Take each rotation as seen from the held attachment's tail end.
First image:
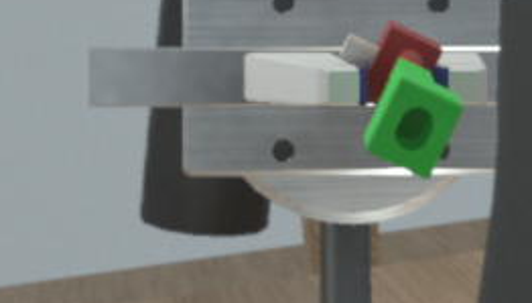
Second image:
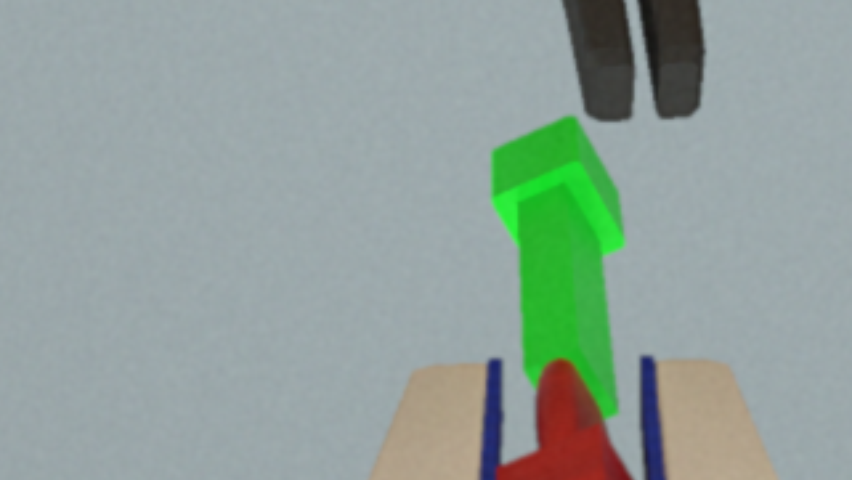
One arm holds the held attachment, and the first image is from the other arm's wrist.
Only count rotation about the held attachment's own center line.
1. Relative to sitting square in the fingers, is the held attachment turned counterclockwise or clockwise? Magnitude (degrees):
Counterclockwise, 25°
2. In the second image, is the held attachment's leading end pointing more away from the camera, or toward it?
Away
